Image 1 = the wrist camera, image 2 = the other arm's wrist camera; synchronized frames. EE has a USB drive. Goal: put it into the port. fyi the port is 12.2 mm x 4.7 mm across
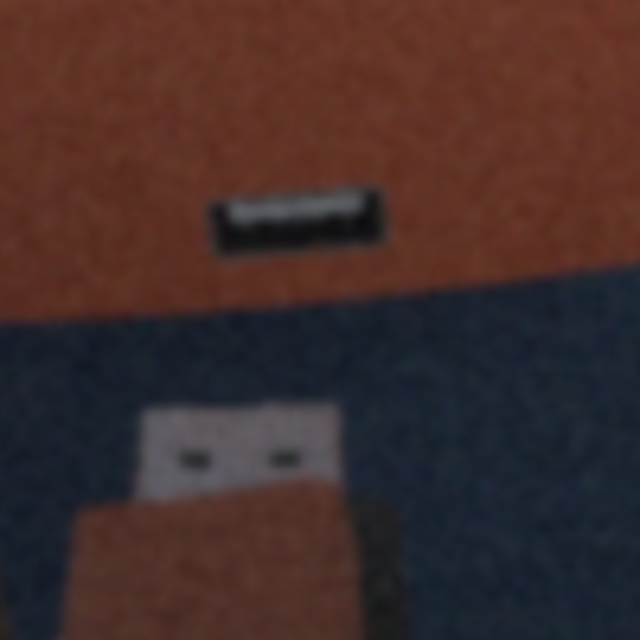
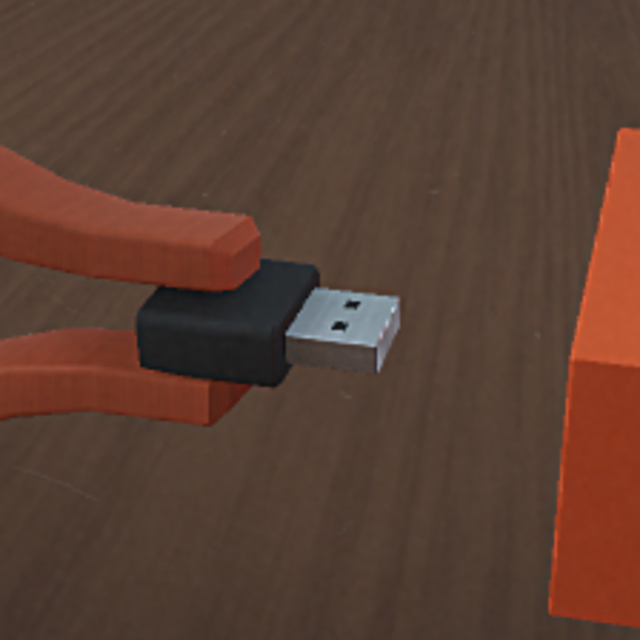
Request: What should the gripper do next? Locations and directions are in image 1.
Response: Twist the USB drive 4.2 degrees anticlockwise, as seen from its rear end. Shift the USB drive 4.0 mm to the right. Then push it straight in.
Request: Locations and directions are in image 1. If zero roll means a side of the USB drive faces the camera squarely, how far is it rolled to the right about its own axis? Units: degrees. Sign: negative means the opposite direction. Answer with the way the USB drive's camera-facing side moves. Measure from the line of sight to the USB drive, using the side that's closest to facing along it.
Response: -2.4
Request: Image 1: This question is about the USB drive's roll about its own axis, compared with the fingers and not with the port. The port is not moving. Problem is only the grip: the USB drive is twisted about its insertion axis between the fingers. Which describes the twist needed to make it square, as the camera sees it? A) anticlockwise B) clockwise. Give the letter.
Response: A
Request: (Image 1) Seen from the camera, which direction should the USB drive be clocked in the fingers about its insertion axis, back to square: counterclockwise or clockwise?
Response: counterclockwise
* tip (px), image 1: [241, 432]
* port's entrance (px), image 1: [298, 223]
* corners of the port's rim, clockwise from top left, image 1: [211, 204], [378, 189], [384, 240], [218, 255]
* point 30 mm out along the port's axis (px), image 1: [306, 472]
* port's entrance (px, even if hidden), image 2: [584, 378]
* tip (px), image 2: [389, 335]
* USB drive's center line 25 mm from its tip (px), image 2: [203, 312]
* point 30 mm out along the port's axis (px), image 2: [350, 350]
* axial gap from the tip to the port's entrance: 26.0 mm
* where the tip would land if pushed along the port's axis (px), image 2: [587, 359]
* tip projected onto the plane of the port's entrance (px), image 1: [243, 221]
